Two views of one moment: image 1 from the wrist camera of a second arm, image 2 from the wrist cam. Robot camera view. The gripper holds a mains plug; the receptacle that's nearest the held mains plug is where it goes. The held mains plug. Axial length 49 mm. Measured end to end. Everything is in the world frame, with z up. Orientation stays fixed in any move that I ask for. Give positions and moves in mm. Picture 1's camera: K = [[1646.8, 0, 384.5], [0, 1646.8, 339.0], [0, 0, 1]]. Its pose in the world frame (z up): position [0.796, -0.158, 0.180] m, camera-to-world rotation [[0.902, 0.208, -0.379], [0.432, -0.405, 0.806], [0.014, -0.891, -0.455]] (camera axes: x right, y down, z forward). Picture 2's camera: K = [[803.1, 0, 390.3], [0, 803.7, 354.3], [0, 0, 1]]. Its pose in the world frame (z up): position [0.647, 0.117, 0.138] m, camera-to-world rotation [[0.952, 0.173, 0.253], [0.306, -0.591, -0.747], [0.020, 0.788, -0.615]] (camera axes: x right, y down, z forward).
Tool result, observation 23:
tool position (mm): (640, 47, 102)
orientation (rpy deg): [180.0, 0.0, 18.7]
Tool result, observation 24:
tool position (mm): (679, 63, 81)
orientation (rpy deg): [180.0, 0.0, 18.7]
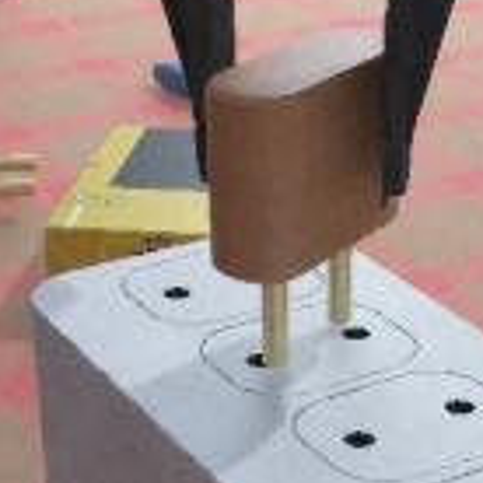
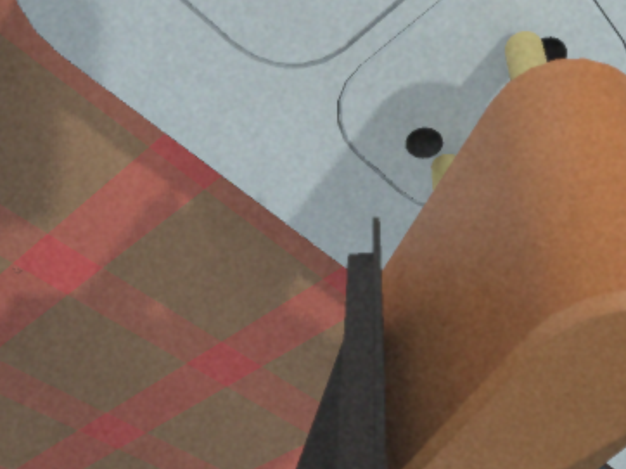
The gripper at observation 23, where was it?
(640, 47, 102)
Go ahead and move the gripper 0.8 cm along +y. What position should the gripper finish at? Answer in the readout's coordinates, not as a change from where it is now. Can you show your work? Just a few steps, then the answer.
Now at (679, 63, 81)
Move by (0, 8, 0)
x: 679 + 0 = 679
y: 63 + 8 = 71
z: 81 + 0 = 81
Final answer: (679, 71, 81)
